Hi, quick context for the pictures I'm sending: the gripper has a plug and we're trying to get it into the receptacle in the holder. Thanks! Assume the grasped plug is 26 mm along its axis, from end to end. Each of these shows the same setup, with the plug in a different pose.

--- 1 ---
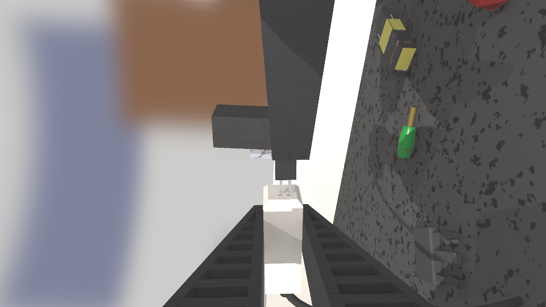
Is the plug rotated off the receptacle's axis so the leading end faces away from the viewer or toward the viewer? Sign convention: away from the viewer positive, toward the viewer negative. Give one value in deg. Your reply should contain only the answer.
0.0

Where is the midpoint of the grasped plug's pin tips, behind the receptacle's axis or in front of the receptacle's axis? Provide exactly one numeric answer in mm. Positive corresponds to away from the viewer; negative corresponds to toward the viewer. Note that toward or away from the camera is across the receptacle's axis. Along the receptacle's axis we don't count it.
0.0

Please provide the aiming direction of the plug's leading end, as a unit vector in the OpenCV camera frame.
[0.01, 0.93, 0.37]

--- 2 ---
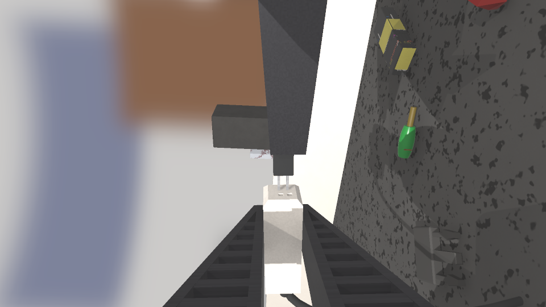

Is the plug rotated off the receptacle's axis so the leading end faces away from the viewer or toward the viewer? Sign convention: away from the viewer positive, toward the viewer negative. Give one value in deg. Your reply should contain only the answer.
-3.8

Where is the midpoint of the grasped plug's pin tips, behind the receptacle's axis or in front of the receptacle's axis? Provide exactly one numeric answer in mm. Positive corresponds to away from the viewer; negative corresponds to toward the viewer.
3.7

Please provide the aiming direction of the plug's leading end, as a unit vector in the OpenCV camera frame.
[0.01, 0.95, 0.31]

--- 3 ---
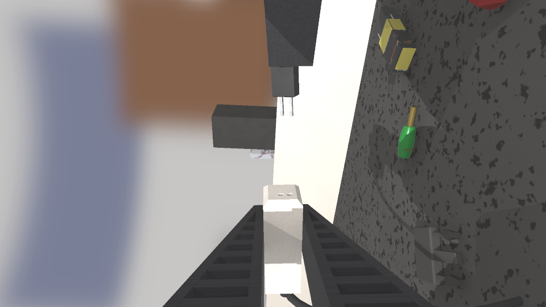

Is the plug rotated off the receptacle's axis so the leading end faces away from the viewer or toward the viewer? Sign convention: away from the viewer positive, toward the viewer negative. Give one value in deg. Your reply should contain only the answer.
-0.1

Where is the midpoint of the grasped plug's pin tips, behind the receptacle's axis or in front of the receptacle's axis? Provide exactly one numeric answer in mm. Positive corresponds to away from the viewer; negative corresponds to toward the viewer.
-4.1

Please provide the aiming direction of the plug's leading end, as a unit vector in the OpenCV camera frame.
[0.06, 0.93, 0.36]

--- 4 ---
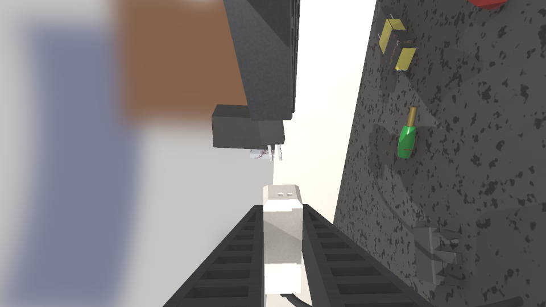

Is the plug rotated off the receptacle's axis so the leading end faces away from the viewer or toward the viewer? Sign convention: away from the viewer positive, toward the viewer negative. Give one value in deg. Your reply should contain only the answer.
0.5

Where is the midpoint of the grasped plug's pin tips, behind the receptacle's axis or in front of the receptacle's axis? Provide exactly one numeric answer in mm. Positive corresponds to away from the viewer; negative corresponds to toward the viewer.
-3.1

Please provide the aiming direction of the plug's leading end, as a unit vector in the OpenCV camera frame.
[0.13, 0.92, 0.37]

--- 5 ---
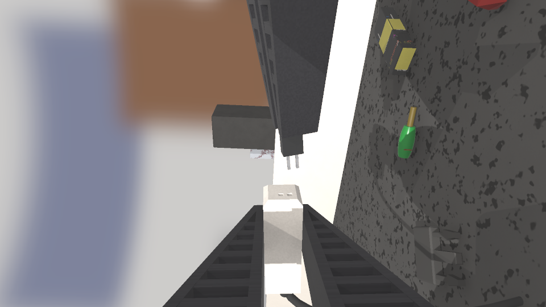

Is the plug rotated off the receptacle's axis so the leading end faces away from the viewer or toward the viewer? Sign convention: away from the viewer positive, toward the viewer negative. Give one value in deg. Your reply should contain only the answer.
6.7

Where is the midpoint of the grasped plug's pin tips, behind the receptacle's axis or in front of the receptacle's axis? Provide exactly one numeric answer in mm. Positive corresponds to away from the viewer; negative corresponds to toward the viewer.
4.5

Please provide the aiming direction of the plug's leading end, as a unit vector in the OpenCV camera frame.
[0.09, 0.88, 0.47]

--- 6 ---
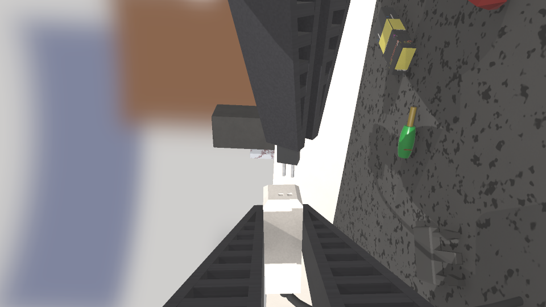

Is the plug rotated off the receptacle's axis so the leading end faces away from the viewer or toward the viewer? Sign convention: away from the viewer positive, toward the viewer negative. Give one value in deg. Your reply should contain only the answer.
8.1

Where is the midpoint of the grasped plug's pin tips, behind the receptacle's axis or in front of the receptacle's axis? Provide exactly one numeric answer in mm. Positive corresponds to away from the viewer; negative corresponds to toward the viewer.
3.1

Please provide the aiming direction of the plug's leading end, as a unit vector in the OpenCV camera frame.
[0.01, 0.87, 0.50]

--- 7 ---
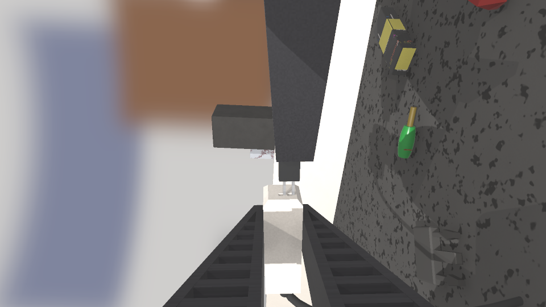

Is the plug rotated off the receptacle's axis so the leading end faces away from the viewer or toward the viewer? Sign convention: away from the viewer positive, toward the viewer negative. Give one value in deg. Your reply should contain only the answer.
1.2

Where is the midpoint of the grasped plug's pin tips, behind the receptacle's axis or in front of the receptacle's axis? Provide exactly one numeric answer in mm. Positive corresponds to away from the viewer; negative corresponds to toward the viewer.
-0.2

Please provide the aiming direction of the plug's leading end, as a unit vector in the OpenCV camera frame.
[0.01, 0.92, 0.39]

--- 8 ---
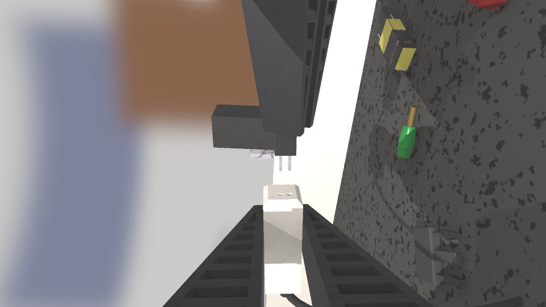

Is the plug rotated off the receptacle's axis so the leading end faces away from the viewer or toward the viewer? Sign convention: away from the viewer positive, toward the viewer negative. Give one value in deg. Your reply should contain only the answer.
0.1

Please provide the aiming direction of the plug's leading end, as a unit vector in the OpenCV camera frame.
[0.01, 0.93, 0.37]
